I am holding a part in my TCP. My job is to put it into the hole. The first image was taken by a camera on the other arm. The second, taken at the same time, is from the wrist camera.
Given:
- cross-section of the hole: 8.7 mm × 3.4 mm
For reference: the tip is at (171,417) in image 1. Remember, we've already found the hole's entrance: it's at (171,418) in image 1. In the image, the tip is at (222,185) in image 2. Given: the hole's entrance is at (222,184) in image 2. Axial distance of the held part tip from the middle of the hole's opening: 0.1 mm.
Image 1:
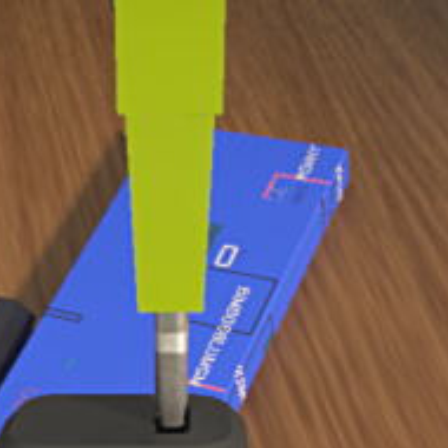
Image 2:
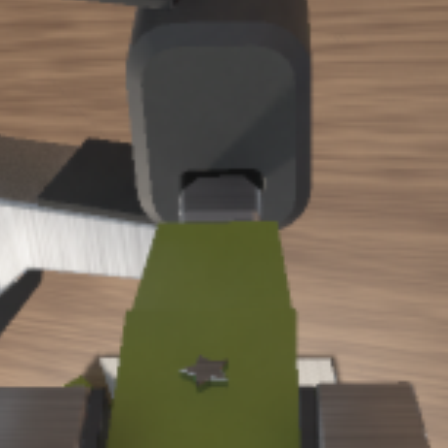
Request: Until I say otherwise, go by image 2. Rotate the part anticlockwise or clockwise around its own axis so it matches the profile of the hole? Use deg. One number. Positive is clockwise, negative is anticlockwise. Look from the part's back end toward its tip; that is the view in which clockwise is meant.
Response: 0.0

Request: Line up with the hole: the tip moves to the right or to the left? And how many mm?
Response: 0 mm

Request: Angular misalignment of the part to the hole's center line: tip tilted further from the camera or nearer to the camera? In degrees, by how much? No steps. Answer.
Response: 0.0 degrees

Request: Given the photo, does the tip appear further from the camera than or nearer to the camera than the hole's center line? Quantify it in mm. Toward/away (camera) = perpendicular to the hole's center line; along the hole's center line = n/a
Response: 0 mm

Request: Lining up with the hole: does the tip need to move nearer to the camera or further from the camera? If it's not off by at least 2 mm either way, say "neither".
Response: neither

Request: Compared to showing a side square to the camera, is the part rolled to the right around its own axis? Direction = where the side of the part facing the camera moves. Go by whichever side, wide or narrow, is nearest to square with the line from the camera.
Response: No
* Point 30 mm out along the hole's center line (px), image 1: (171,83)
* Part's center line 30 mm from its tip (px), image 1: (171,81)
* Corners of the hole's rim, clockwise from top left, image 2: (180,171), (262,169), (263,197), (182,198)
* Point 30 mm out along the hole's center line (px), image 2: (212,360)
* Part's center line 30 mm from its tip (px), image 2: (212,361)
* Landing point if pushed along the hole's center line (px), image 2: (222,184)
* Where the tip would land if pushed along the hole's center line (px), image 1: (171,418)
